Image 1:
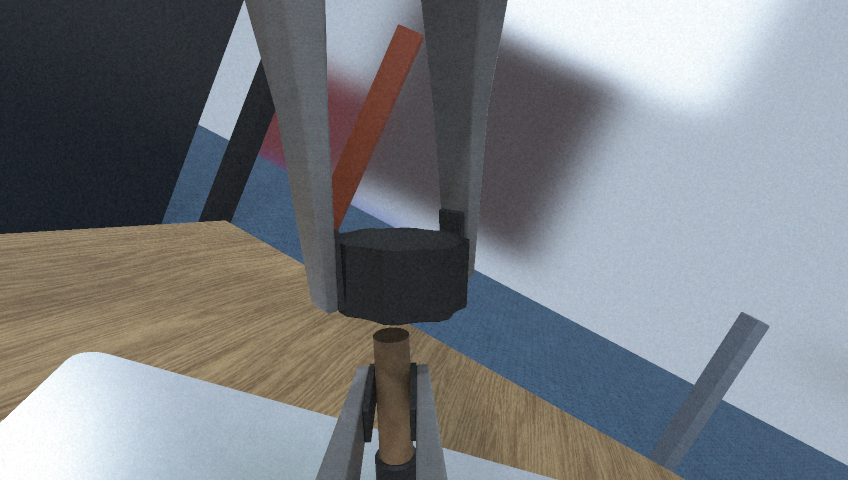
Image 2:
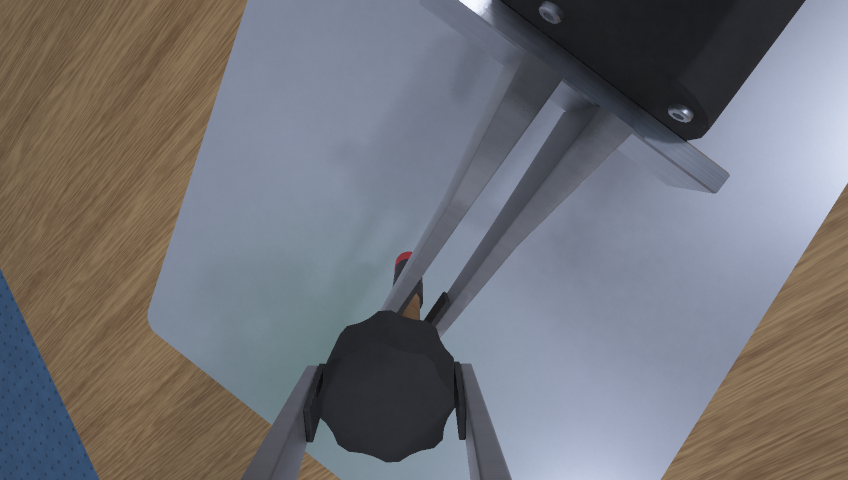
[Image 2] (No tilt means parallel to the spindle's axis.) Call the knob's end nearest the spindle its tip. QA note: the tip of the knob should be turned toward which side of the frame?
Left
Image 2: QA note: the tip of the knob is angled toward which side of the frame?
Right
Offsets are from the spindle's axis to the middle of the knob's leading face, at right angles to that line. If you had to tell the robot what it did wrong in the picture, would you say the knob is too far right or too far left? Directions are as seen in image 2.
I'd say it's too far left.
